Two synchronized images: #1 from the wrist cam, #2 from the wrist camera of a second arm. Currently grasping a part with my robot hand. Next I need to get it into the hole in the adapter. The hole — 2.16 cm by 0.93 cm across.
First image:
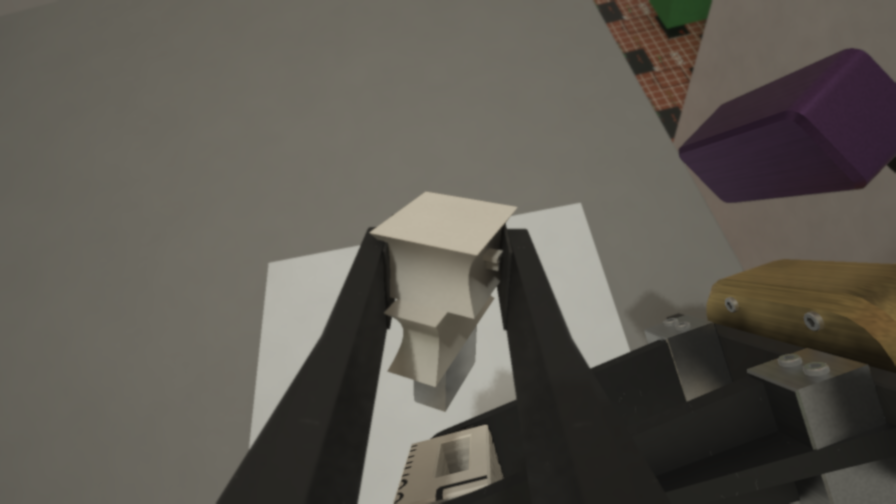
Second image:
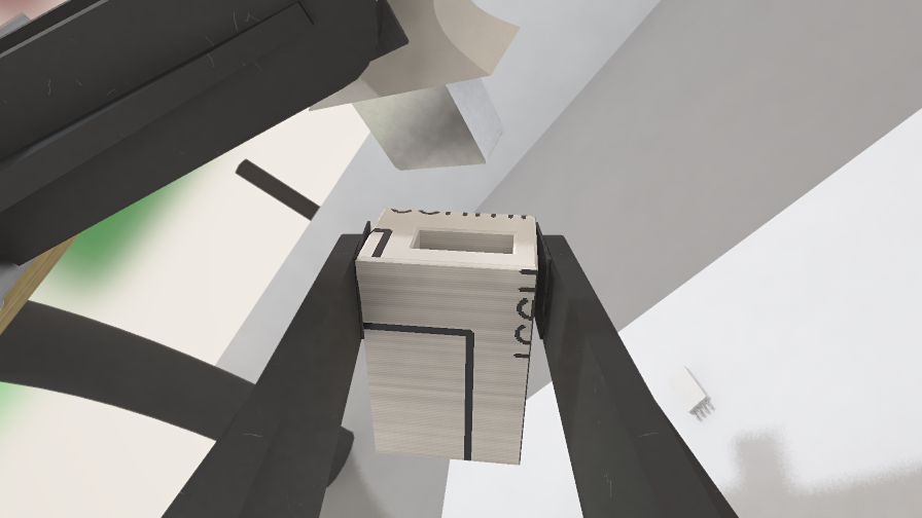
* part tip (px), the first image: [446, 382]
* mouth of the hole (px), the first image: [453, 454]
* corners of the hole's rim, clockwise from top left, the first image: [440, 442], [469, 434], [468, 468], [434, 477]
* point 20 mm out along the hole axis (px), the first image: [433, 387]
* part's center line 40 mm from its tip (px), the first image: [447, 254]
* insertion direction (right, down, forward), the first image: [0.28, 0.96, 0.03]
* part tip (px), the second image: [449, 152]
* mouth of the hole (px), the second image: [464, 239]
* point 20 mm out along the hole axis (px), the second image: [465, 151]
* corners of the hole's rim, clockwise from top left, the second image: [419, 228], [513, 233], [513, 252], [411, 247]
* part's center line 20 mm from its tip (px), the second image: [396, 60]
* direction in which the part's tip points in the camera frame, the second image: [0.43, 0.63, 0.64]
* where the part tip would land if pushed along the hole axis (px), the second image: [450, 248]
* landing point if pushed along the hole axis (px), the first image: [467, 455]

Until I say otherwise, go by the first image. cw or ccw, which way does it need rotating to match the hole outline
ccw

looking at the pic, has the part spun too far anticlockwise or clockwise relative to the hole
clockwise

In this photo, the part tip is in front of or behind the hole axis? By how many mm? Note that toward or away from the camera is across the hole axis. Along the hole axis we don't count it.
in front, 3 mm

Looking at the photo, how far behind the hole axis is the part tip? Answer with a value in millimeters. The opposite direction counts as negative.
-3

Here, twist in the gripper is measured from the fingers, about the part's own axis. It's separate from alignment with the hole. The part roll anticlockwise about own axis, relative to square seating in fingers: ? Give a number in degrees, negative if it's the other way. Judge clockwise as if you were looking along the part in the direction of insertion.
-24

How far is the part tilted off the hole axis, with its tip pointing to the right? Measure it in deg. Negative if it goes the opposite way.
-13

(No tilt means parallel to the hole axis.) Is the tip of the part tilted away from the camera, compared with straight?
Yes
